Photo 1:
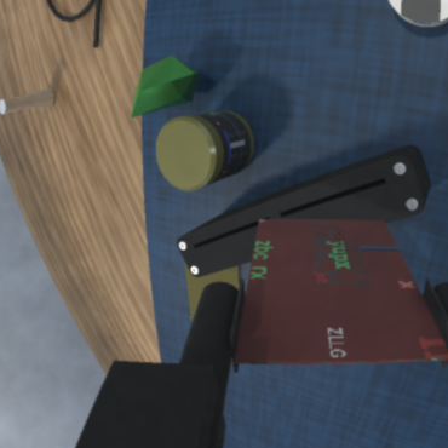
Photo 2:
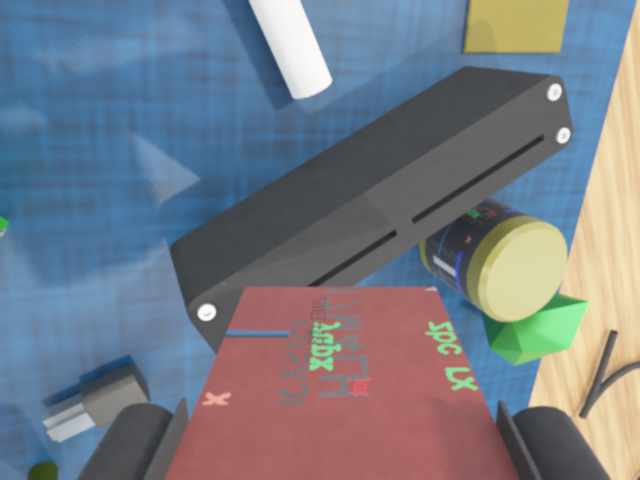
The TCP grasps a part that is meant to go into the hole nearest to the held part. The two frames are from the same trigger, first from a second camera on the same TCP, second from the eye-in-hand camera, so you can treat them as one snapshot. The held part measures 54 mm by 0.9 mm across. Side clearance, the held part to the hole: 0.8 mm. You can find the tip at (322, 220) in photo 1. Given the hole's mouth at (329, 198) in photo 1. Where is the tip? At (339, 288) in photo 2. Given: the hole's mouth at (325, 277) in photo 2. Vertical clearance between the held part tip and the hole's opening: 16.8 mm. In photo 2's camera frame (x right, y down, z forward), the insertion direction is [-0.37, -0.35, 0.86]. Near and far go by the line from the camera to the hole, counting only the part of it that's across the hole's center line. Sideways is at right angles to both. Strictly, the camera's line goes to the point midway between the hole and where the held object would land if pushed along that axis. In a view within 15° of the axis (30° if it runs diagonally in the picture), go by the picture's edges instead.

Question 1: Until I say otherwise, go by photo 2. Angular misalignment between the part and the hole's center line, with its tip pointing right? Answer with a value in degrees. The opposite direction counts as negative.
+16

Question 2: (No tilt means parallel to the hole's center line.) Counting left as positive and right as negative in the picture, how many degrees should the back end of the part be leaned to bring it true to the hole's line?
-16°

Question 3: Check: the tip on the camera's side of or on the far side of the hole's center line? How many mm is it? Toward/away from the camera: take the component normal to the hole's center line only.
5.5 mm to the camera's side

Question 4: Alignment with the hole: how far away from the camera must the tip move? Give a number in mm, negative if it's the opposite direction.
+5.5

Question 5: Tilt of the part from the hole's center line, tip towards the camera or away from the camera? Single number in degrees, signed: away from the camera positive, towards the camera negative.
+17

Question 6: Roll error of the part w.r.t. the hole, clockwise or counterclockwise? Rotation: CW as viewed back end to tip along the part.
Clockwise
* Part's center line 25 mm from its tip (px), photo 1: (327, 246)
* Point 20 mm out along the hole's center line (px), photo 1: (315, 209)
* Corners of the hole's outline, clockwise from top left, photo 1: (279, 212), (384, 178), (386, 183), (281, 217)
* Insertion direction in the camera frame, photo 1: [0.39, -0.45, 0.80]
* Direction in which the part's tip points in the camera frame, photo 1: [0.00, -0.55, 0.83]
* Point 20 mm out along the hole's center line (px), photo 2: (351, 307)
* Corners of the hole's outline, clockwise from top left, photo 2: (248, 323), (395, 229), (397, 234), (252, 328)
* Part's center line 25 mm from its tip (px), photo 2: (340, 331)
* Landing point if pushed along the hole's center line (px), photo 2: (318, 264)
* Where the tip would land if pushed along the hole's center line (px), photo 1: (333, 209)
